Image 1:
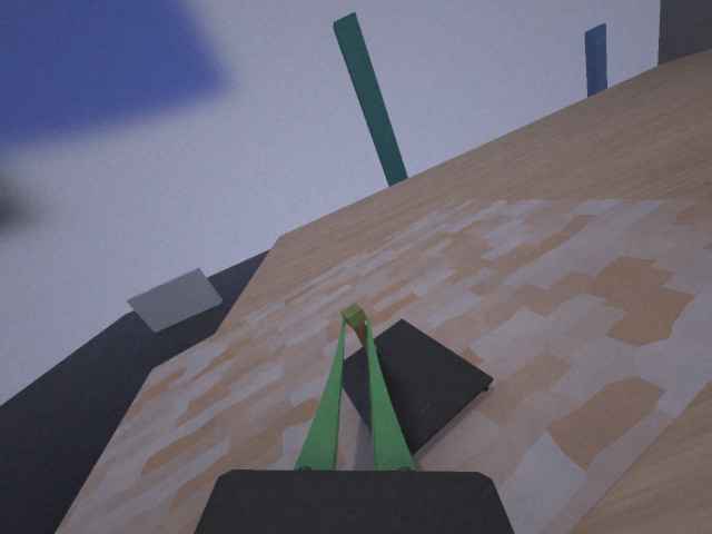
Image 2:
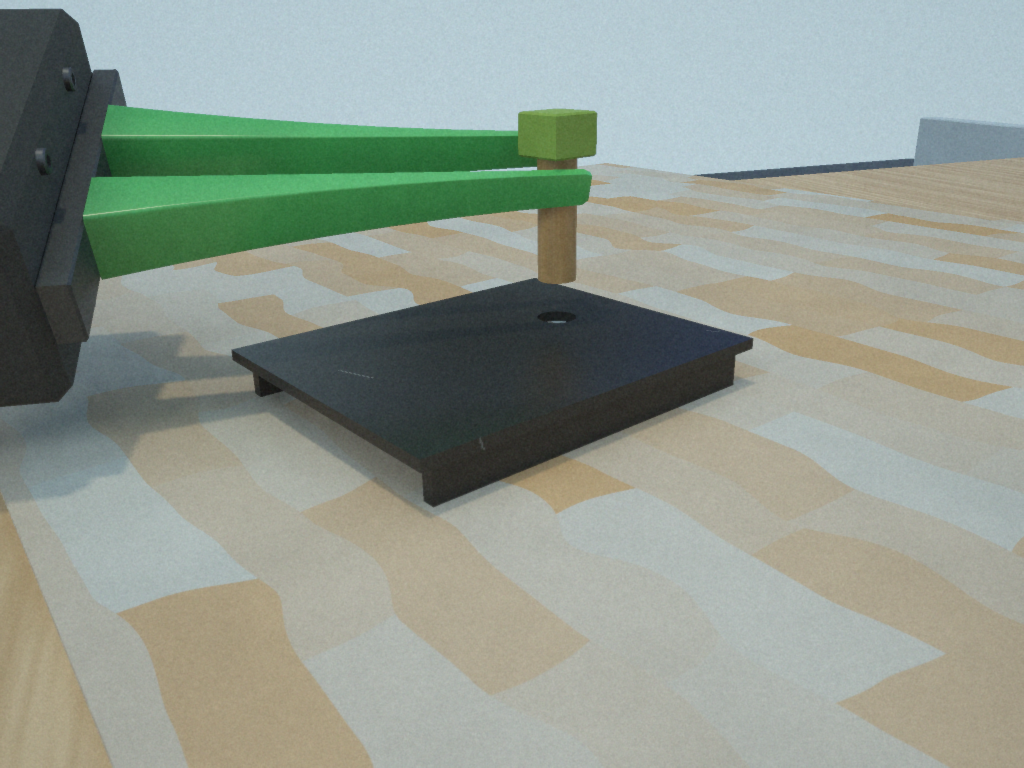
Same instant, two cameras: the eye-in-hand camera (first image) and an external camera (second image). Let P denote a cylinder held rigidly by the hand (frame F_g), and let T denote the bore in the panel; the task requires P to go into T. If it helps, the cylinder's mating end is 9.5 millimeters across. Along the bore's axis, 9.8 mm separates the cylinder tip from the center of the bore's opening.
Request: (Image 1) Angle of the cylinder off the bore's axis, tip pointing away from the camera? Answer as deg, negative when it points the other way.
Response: 0
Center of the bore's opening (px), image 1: [375, 359]
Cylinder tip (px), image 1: [371, 350]
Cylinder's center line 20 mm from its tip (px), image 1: [361, 330]
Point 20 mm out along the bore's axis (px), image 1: [366, 340]
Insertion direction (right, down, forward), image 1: [0.39, 0.84, 0.37]
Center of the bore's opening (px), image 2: [556, 316]
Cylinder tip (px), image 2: [557, 278]
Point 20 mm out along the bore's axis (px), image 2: [557, 238]
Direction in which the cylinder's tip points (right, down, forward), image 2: [0.02, 0.93, 0.37]
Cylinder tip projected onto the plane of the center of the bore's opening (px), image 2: [556, 316]
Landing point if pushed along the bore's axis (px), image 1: [375, 359]

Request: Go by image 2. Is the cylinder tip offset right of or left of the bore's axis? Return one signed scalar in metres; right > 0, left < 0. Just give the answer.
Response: 0.0000

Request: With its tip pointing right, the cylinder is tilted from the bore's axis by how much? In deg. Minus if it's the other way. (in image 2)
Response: 0

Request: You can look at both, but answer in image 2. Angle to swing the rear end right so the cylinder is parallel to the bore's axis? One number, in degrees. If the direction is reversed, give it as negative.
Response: 0
